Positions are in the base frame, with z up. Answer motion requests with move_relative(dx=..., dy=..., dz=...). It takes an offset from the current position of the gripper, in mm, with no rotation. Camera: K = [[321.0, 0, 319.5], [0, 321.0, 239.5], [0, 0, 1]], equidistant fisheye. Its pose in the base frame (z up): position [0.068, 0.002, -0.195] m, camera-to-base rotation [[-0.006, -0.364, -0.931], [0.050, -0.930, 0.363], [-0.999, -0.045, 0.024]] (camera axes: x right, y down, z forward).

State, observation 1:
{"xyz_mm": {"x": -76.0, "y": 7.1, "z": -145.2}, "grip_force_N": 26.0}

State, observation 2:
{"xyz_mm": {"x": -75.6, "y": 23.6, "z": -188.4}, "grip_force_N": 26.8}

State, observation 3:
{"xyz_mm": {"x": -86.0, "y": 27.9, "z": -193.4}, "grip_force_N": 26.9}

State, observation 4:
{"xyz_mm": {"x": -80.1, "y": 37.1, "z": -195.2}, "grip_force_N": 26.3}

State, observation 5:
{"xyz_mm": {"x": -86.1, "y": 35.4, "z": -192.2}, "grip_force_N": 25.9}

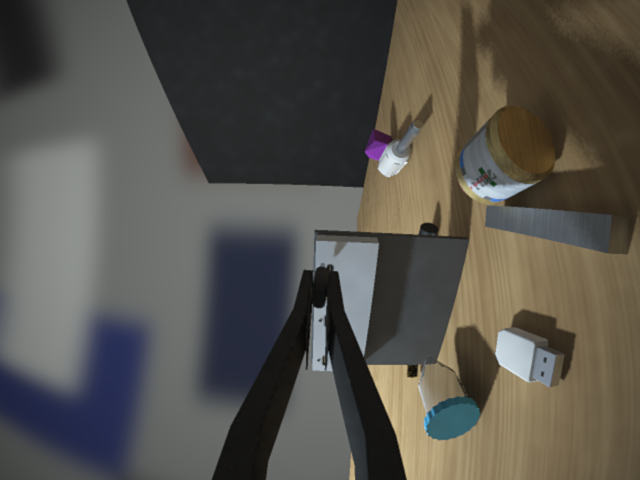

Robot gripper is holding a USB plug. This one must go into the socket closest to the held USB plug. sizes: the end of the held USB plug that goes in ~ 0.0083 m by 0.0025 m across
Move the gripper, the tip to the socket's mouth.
move_relative(dx=-4.5, dy=-0.4, dz=-4.1)

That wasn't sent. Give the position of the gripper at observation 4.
{"x": -80.1, "y": 37.1, "z": -195.2}
